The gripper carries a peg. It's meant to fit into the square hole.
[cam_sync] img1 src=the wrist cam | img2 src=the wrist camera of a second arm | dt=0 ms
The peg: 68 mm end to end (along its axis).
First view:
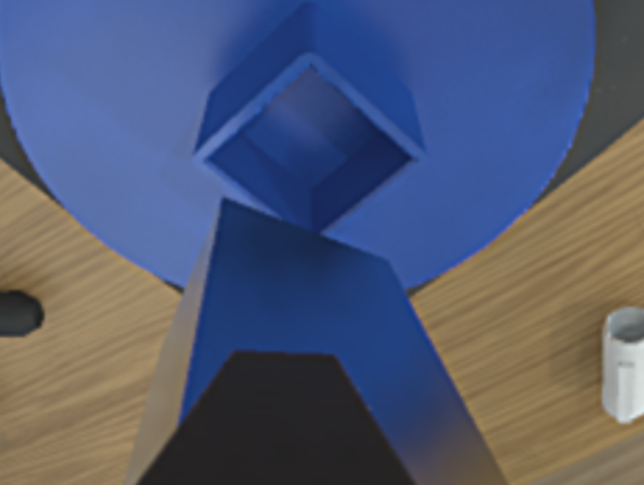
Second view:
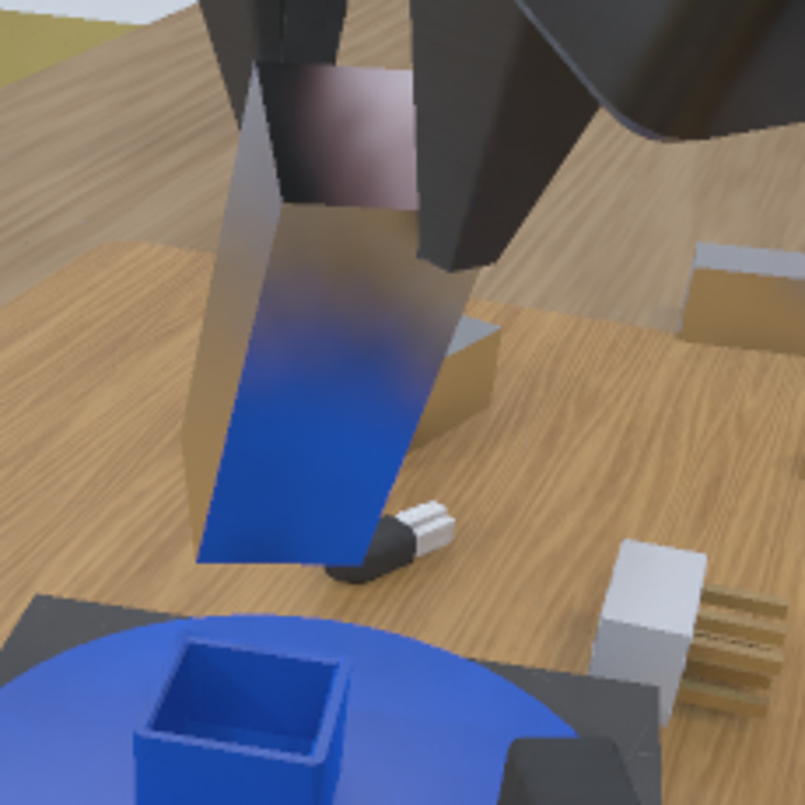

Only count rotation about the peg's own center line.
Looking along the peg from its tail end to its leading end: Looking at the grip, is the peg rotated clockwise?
yes
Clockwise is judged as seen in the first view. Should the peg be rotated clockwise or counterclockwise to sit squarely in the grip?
counterclockwise
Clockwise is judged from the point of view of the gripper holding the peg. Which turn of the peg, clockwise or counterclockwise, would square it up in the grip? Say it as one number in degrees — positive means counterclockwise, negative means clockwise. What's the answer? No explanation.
21.2
